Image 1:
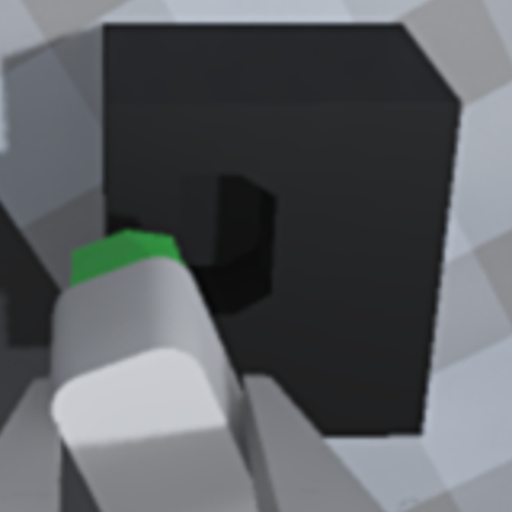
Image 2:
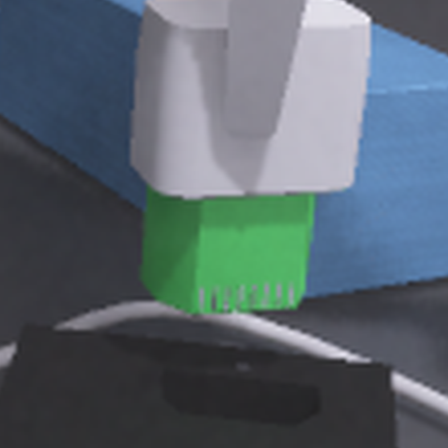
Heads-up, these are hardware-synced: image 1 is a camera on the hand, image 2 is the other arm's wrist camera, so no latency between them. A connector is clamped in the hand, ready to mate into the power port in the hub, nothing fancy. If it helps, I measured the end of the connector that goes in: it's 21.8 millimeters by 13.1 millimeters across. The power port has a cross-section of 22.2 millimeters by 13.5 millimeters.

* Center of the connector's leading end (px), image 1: (147,299)
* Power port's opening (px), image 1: (226,246)
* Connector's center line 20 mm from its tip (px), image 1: (152,374)
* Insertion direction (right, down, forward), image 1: [-0.02, -0.45, 0.89]
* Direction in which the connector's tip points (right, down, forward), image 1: [-0.01, -0.47, 0.88]
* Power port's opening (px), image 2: (239,398)
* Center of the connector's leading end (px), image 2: (228,294)
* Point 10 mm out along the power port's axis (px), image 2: (248,331)
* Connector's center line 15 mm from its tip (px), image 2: (238,190)
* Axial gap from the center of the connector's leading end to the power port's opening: 10.1 mm
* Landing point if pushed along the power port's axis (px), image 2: (220,360)
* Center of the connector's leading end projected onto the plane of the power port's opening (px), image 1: (144,267)
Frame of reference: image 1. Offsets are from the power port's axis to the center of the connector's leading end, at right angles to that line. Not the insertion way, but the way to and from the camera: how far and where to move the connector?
1.2 mm closer to the camera
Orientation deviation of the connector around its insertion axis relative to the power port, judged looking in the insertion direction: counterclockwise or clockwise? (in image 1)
counterclockwise
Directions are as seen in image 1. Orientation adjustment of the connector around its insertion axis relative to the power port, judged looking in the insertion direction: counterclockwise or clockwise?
clockwise
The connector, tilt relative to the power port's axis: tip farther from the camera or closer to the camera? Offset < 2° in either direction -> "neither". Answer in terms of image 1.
neither
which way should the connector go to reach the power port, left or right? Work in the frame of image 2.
right
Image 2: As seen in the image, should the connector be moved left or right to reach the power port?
Right
